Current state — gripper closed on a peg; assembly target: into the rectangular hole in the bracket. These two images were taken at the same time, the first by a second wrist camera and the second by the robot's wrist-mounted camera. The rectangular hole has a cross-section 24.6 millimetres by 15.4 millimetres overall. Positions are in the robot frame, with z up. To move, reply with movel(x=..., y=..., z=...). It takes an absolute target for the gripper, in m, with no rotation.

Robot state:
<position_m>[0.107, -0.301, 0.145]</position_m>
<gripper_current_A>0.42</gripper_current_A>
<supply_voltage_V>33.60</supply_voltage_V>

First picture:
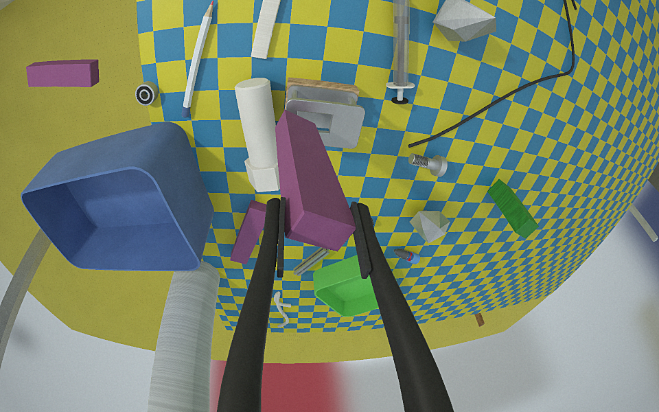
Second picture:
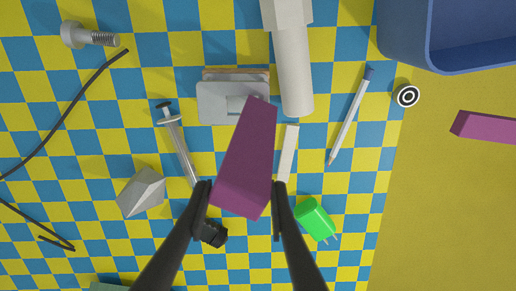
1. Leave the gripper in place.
movel(x=0.107, y=-0.301, z=0.145)
